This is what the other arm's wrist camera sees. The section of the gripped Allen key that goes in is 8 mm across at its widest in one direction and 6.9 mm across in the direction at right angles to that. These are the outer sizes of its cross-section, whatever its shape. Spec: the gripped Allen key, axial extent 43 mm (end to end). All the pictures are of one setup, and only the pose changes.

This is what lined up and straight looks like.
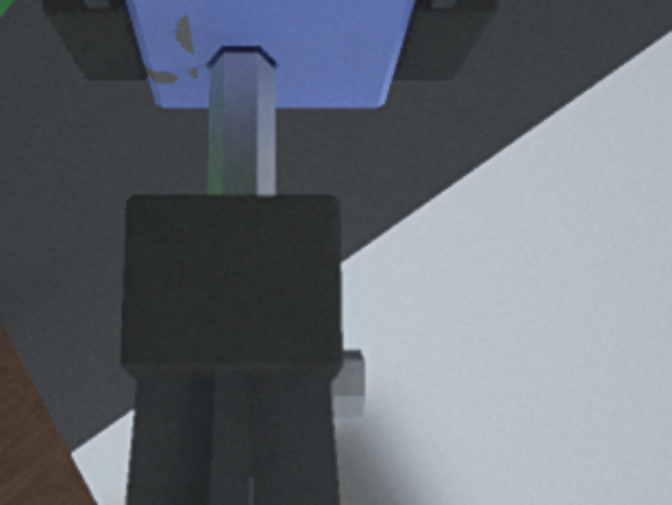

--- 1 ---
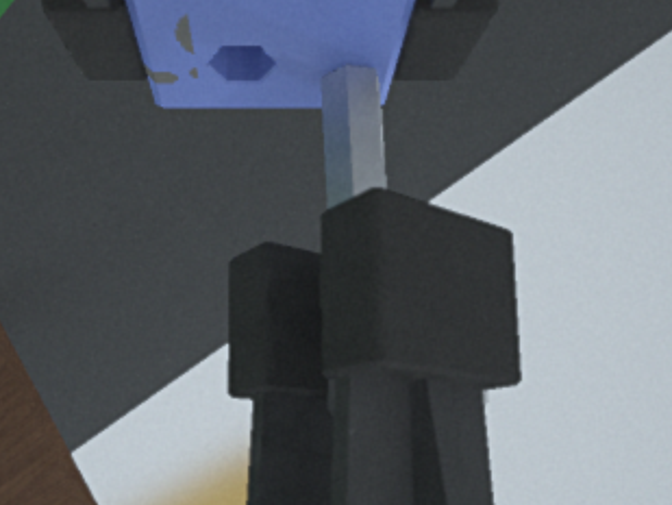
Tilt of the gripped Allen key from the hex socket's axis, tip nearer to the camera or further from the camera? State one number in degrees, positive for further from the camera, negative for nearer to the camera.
-1.6
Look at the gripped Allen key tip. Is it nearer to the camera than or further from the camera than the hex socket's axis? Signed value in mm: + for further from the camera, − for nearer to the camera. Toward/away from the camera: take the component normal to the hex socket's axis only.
+3
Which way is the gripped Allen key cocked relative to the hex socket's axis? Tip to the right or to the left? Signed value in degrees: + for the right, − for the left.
-2.2
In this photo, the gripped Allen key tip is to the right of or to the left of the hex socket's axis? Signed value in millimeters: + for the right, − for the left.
+13
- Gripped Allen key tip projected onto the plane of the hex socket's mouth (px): x=350, y=76
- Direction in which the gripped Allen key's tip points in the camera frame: [-0.04, -0.99, 0.14]

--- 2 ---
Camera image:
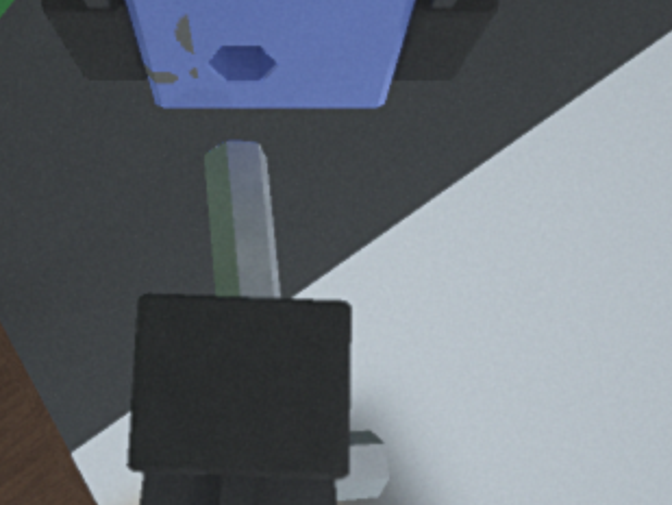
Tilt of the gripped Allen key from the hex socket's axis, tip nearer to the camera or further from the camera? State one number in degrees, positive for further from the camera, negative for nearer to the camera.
+0.9
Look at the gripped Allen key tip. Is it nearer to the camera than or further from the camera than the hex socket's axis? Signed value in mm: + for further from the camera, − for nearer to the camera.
+3
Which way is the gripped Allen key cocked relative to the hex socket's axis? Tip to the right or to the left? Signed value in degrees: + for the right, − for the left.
-5.4
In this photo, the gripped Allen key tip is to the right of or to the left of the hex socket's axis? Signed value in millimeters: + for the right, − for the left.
-1
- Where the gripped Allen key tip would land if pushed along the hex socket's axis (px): x=235, y=77
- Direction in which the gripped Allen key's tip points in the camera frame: [-0.09, -0.98, 0.18]

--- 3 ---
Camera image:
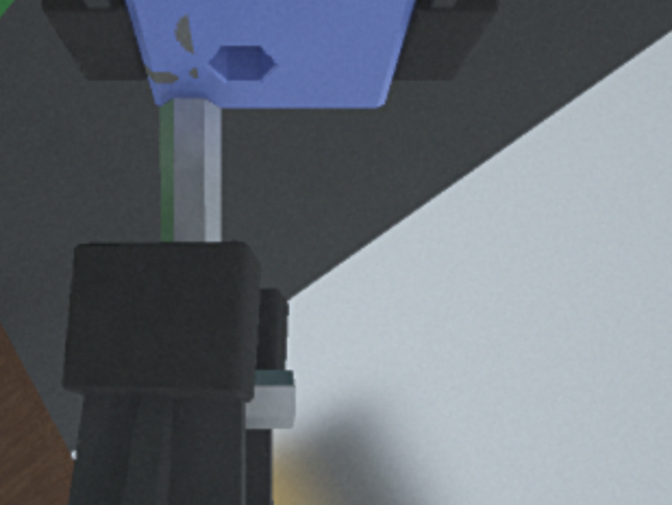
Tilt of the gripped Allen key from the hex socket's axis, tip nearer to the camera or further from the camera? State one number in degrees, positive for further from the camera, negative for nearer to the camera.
-11.5
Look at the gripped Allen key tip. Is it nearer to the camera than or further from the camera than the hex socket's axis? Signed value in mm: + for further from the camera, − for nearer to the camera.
+8
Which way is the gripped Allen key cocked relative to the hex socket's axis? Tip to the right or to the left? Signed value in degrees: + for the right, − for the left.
-0.8
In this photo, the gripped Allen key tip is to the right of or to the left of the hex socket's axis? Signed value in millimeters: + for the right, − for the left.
-7
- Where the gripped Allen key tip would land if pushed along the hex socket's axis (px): x=190, y=98
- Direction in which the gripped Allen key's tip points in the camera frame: [0.00, -1.00, -0.03]

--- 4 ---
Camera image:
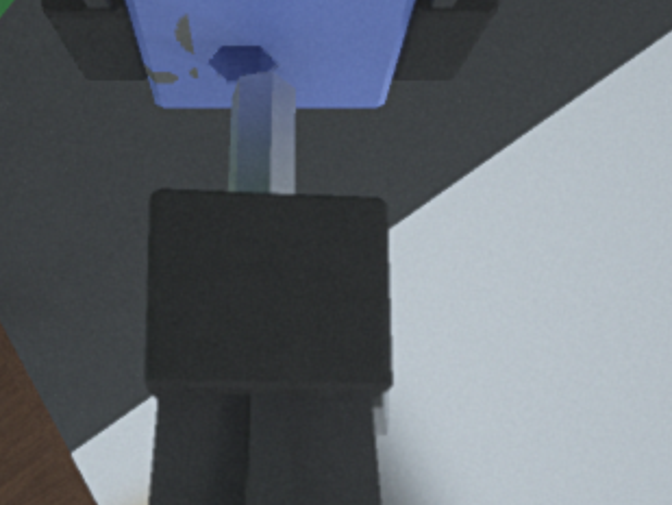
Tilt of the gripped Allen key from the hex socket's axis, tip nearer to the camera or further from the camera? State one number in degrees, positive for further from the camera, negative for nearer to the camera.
+6.9
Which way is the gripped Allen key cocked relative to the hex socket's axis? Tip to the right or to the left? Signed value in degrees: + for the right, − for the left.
+1.2
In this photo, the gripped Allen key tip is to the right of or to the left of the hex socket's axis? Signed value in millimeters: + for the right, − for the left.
+3
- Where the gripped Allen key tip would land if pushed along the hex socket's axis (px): x=263, y=65
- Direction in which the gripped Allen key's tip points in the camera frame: [0.02, -0.96, 0.29]

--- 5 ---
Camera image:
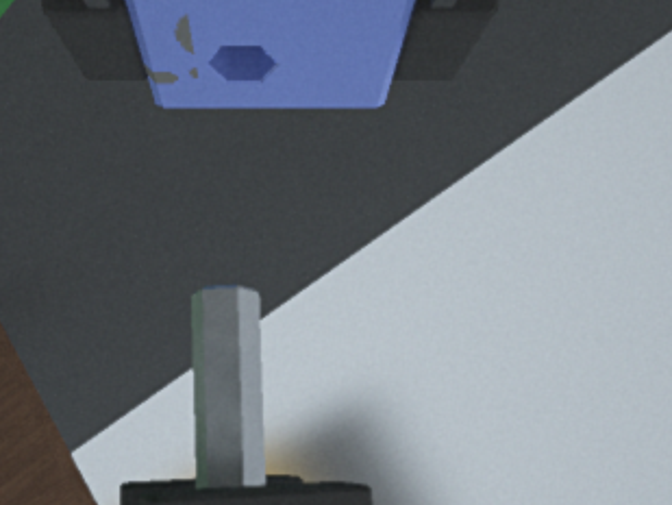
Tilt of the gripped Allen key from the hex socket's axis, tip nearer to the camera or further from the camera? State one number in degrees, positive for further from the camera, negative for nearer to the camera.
-4.5
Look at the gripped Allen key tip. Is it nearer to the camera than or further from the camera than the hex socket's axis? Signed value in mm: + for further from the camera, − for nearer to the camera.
0
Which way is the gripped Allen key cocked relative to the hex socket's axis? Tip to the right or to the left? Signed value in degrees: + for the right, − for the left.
-2.2
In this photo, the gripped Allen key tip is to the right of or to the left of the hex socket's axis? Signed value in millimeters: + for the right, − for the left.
-2
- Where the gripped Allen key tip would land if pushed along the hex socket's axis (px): x=227, y=65
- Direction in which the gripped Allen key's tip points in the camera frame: [-0.03, -1.00, 0.09]

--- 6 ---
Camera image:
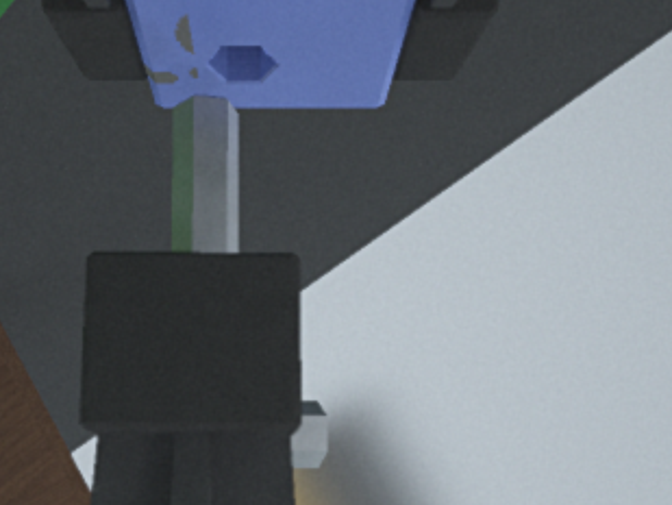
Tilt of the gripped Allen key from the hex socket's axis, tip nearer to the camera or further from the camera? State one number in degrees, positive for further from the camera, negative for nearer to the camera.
-3.5
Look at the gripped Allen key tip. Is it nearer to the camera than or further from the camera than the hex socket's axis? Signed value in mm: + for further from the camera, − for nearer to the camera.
0
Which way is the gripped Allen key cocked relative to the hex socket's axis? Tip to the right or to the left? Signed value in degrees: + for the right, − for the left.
-0.4
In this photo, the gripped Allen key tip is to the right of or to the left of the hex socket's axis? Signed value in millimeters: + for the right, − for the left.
-4
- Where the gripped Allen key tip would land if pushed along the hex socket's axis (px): x=206, y=63
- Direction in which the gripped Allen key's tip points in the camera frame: [0.00, -0.99, 0.11]

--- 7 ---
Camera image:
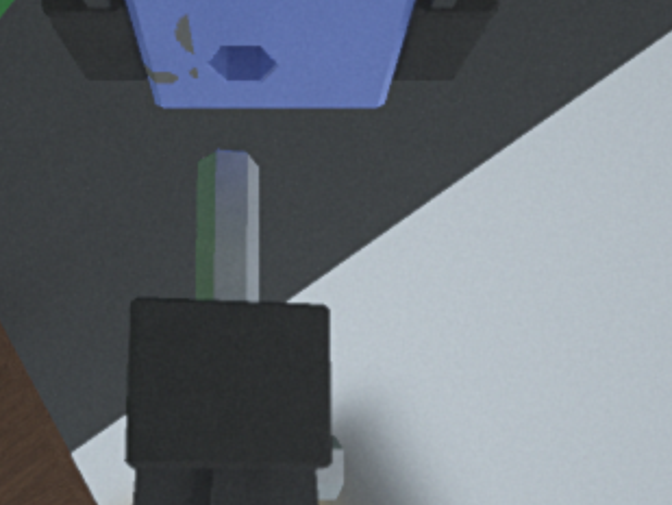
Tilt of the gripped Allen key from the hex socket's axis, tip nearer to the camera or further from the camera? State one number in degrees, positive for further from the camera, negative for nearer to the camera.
0.0
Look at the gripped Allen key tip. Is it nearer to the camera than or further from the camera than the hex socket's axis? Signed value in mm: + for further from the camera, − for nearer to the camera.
+7
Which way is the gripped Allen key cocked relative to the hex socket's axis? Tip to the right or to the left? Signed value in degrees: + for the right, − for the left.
0.0
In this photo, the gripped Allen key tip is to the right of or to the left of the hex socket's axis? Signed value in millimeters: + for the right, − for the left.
-2
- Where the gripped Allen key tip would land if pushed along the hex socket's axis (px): x=229, y=95
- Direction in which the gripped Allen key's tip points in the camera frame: [0.00, -0.99, 0.17]
